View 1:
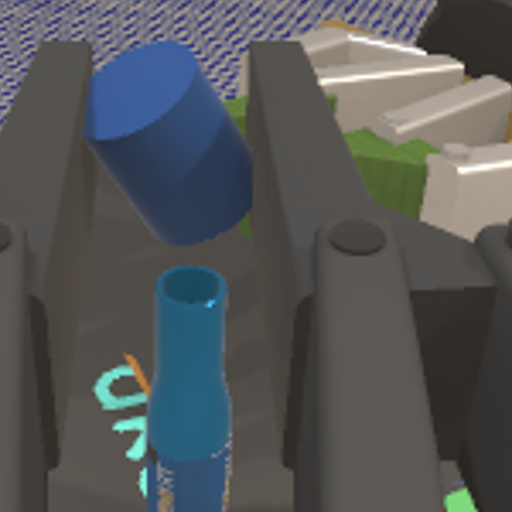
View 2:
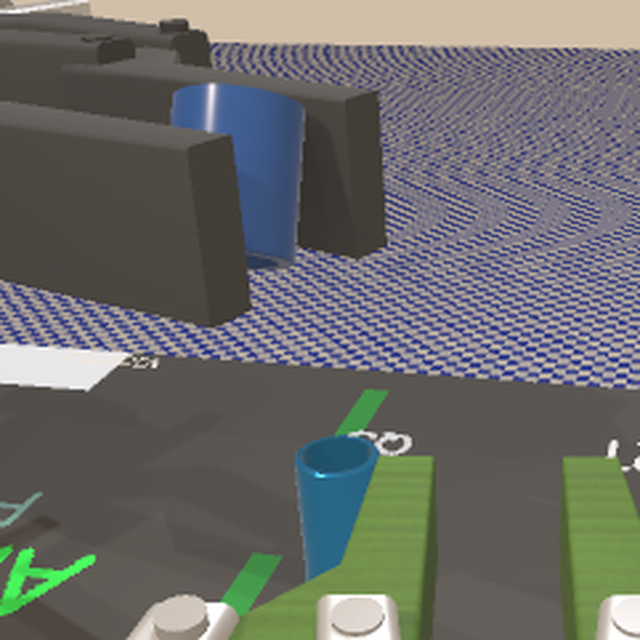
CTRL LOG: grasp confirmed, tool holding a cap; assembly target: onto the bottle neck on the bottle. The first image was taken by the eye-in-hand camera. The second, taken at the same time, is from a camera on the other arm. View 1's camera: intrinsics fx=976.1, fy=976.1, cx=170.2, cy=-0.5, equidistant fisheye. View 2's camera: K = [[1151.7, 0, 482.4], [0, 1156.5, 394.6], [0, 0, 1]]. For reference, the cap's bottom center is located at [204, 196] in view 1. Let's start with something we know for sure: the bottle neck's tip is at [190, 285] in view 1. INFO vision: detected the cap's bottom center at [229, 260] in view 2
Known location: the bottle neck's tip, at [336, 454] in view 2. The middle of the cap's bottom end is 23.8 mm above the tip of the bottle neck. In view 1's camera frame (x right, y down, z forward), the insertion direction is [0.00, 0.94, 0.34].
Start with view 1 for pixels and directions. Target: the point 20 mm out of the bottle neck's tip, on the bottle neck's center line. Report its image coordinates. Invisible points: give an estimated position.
[192, 169]
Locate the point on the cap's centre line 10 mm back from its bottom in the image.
[168, 142]
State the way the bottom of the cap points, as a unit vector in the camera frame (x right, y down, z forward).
[0.45, 0.76, 0.48]
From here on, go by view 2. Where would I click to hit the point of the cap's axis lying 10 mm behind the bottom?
[234, 179]
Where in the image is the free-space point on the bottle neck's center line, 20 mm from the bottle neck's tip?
[324, 306]
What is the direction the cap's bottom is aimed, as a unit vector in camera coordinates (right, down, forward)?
[-0.06, 1.00, -0.05]
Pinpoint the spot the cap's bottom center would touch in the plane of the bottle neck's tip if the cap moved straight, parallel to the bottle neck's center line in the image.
[250, 433]
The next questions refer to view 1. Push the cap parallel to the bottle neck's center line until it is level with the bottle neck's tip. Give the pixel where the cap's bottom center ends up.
[201, 342]
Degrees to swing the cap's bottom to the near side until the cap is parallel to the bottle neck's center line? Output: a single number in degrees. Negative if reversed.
13.4
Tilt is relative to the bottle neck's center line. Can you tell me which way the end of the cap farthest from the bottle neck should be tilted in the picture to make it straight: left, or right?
Right
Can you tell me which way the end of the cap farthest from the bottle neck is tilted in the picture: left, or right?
Left
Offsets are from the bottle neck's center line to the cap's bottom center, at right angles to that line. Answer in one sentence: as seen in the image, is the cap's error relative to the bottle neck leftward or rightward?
Its error is rightward.
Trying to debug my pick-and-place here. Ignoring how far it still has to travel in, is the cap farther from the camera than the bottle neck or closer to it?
Closer
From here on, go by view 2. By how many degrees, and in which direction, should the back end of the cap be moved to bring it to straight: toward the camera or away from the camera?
27.6°, toward the camera
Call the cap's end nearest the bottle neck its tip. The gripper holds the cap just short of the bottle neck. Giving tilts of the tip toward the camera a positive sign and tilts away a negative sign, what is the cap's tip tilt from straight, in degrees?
+27.6°
